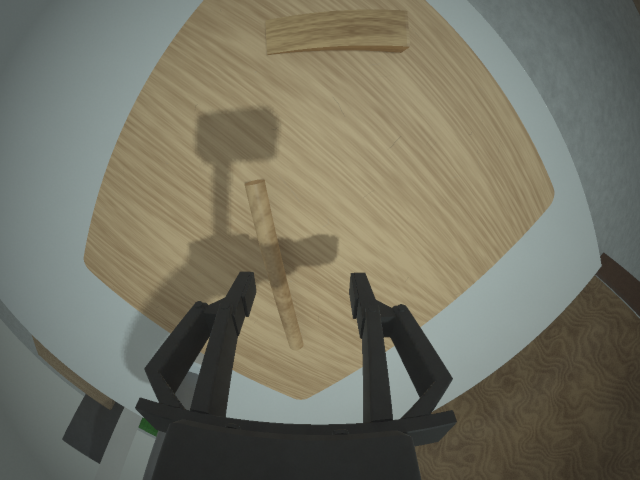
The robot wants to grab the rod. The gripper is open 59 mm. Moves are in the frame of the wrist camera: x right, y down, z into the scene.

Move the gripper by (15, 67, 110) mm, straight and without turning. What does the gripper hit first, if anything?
The rod
